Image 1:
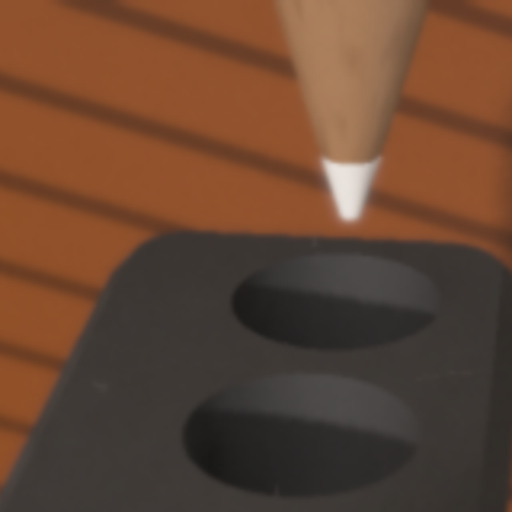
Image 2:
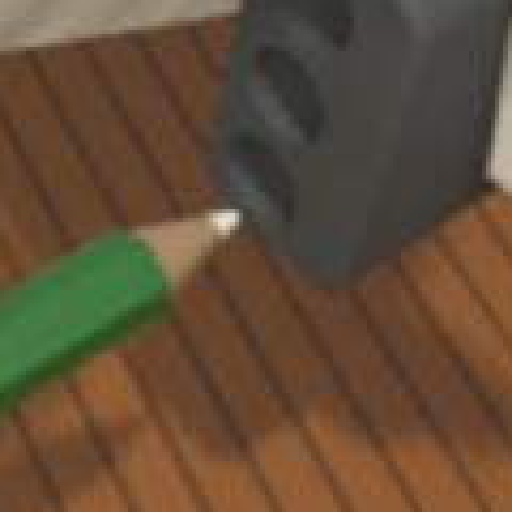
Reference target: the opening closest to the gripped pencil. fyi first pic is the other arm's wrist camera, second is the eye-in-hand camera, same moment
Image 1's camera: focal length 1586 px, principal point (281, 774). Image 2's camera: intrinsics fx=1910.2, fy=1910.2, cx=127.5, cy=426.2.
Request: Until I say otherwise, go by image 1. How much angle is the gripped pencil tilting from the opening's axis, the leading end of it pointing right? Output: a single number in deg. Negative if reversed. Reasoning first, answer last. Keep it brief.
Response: Leading end at (350, 215)
10 mm back along its center line: (352, 16)
If it were straight, that would be at (352, 16)
The difference has a component of 0.0 px left
At about 20.46 px/mm, that's 0.0 / 20.46 = 0.0 mm
Its back end leans asin(0.0 / 10) = 0° that way
Answer: 0
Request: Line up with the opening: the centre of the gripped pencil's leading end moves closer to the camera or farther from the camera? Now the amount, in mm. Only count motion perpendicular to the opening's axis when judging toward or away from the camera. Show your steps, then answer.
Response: Image 1: leading end at (350, 215), opening at (336, 299)
Image 2: leading end at (234, 216), opening at (261, 181)
Let g be the gap along the axis, d the offset away from image 1's camera, and s the offset to the right in image 1
s ≈ 0.7 mm
In image 1 it looks 4.3 mm out along the axis: 0.9 g + 0.44 d = 4.3
In image 2 it looks 1.8 mm across the axis (down is positive): 0.56 d - 0.83 s = 1.8
Solving: g = 2.7 mm, d = 4.3 mm
Answer: 4.3 mm closer
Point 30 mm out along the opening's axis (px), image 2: (42, 309)
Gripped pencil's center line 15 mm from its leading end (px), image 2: (129, 278)
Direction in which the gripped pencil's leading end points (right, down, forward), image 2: [0.77, -0.48, 0.42]
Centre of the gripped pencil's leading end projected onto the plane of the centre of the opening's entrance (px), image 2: (253, 205)
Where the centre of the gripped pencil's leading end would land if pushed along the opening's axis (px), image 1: (350, 263)
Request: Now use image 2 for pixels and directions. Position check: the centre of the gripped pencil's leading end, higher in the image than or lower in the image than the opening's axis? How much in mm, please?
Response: 1.8 mm lower
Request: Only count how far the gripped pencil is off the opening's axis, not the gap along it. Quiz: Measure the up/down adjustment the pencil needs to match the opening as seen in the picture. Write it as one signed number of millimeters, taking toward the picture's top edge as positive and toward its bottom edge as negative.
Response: +1.8 mm
